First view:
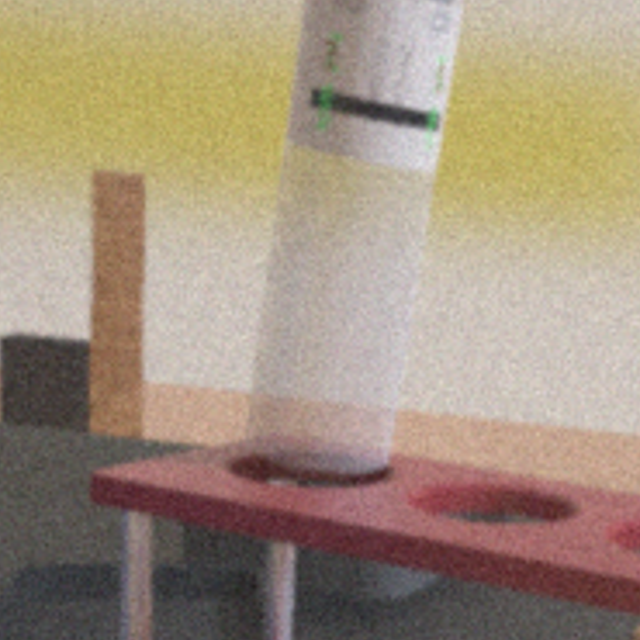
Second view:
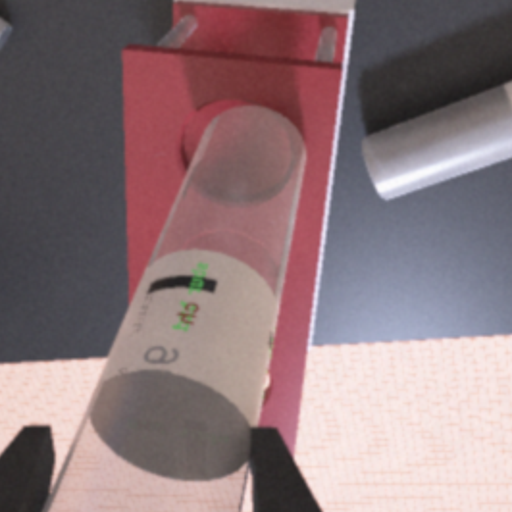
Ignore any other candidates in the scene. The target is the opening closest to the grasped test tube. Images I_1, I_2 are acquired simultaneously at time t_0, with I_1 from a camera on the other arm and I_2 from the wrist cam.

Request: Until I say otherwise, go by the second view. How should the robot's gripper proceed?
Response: Swing the grasped test tube's rear end 6.9° to the near side, pivoting on its tip. Move the grasped test tube 4 mm left and 4 mm to the far side. Then push it straight in.
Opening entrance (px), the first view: [311, 469]
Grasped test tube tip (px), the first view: [316, 454]
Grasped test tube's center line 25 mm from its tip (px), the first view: [335, 328]
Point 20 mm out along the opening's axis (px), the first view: [315, 364]
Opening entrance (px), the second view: [234, 154]
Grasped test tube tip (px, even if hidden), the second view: [253, 150]
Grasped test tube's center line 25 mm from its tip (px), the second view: [236, 207]
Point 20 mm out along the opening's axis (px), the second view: [219, 189]
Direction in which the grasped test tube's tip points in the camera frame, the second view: [0.20, -0.56, 0.80]
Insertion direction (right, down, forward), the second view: [0.20, -0.46, 0.87]
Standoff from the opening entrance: 2 mm
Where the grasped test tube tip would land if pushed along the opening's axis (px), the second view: [254, 148]
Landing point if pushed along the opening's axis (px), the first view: [316, 462]
